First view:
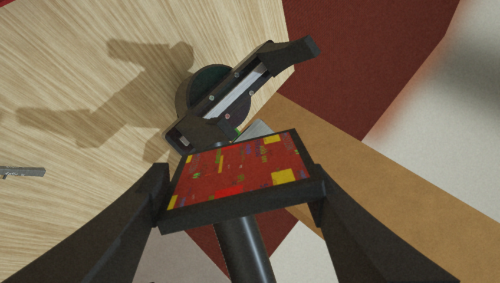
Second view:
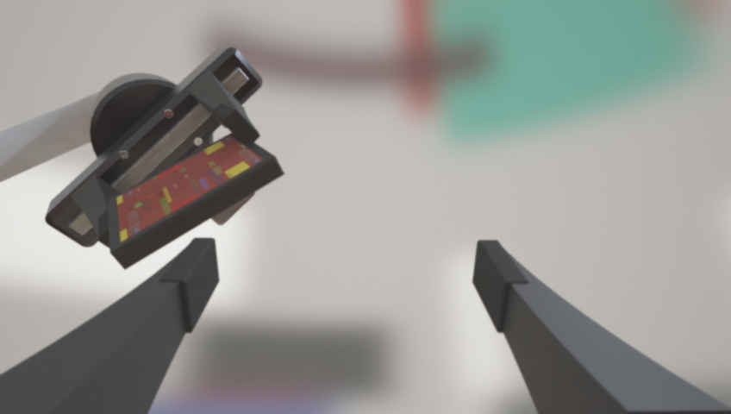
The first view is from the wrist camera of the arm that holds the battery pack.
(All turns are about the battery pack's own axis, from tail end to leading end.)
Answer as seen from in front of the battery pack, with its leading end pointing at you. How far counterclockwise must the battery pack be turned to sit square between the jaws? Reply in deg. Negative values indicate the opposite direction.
15.1
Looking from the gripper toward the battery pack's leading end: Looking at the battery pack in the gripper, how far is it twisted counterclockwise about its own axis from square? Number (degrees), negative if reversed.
15.1
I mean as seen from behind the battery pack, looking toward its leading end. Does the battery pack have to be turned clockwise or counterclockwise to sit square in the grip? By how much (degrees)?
15.1° clockwise
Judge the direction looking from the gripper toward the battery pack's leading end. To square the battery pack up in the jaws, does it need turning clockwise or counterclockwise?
clockwise
